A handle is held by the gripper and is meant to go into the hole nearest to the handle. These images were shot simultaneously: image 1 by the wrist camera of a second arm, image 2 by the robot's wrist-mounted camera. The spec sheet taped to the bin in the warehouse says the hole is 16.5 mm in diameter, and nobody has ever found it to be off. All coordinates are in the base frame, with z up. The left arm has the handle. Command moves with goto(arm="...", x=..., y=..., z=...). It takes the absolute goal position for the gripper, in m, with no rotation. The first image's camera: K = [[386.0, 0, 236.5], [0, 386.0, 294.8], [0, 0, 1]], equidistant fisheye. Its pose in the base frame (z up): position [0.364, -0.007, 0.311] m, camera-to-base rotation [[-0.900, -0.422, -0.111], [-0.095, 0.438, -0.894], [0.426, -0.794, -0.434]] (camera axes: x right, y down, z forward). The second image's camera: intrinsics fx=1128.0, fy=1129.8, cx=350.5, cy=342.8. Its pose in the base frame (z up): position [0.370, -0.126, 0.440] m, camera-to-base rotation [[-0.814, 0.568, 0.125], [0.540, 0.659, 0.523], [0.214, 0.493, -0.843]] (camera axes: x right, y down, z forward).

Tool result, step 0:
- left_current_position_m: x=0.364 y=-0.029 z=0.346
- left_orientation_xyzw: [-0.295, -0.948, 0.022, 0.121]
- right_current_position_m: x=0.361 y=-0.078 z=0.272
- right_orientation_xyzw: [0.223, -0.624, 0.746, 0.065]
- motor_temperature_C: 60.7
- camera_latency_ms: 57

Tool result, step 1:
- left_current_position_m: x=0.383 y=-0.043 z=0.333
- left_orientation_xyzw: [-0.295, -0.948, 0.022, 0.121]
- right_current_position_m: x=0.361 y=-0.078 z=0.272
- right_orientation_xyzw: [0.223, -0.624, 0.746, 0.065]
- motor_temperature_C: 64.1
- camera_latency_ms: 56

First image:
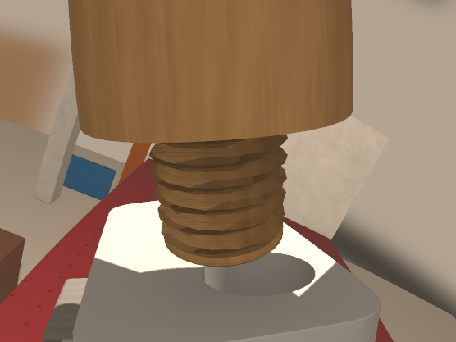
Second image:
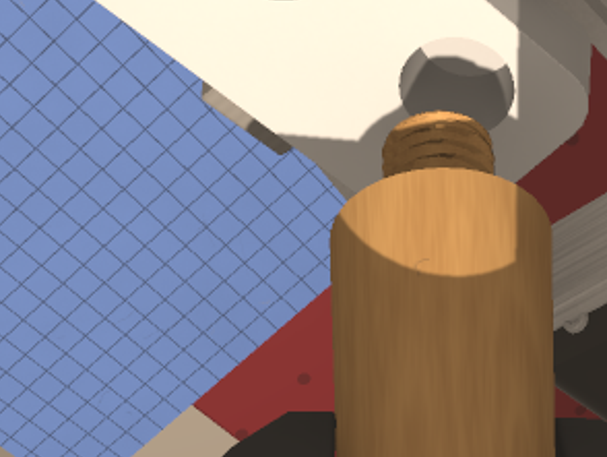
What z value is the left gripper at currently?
0.333
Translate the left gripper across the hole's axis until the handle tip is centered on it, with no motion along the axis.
goto(arm="left", x=0.379, y=-0.047, z=0.335)
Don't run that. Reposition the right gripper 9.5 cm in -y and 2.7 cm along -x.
goto(arm="right", x=0.334, y=-0.173, z=0.272)
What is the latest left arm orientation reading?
[-0.295, -0.948, 0.022, 0.121]
